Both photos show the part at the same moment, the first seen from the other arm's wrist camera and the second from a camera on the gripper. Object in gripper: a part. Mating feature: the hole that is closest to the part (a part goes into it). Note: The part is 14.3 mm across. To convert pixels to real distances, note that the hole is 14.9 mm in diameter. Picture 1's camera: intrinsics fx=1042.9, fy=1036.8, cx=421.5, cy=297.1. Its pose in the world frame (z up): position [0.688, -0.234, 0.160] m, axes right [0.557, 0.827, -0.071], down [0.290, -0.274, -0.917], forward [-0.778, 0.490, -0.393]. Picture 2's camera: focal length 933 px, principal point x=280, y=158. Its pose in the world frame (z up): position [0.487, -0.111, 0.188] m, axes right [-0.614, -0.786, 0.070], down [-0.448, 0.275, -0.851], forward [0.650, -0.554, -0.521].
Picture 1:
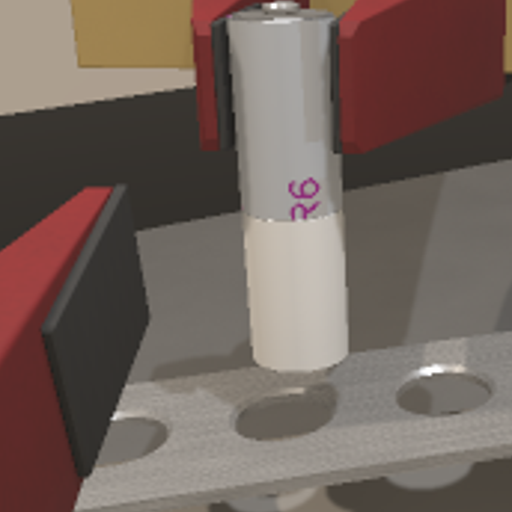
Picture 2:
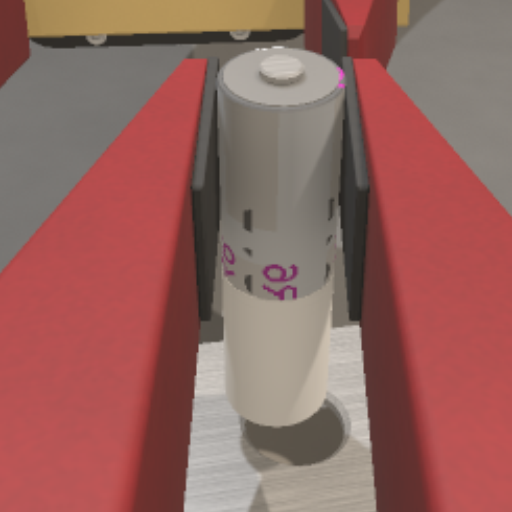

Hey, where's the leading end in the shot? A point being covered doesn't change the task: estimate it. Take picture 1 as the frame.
x=301, y=354

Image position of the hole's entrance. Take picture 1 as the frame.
x=283, y=412

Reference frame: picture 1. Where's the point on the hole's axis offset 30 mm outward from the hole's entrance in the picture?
x=256, y=227

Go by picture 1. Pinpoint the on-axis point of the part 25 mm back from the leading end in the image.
x=291, y=194

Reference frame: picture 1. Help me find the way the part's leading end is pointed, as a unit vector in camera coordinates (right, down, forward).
[0.01, 0.94, 0.35]

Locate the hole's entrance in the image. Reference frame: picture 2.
x=295, y=421

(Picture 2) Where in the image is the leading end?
x=276, y=387

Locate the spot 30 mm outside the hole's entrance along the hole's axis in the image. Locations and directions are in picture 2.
x=313, y=259

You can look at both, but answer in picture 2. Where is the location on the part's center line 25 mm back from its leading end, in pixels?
x=278, y=250

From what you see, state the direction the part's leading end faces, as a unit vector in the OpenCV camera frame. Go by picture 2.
[-0.01, 0.83, 0.56]

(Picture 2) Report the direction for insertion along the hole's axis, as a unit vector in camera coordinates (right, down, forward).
[-0.07, 0.85, 0.52]

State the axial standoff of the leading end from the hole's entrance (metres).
0.0087

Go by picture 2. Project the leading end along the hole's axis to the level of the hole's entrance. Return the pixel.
x=271, y=431

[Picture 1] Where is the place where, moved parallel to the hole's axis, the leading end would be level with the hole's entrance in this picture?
x=307, y=405

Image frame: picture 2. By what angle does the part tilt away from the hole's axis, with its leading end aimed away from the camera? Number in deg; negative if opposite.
3

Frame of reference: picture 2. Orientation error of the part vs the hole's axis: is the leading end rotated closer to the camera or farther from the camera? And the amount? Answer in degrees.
3° farther

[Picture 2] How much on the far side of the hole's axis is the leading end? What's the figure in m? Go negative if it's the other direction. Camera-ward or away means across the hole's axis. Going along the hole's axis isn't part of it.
-0.0024

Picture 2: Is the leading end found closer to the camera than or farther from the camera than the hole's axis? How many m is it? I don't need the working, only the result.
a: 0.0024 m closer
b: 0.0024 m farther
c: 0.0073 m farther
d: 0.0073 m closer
a

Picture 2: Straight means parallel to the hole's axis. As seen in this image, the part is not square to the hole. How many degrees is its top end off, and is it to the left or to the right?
3 degrees, to the left

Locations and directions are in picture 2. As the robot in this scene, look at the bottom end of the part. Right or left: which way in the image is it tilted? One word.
right

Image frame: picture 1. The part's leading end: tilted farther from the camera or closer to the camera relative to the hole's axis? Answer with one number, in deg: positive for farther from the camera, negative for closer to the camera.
-2

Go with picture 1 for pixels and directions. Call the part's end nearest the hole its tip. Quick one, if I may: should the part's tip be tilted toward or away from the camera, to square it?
Away
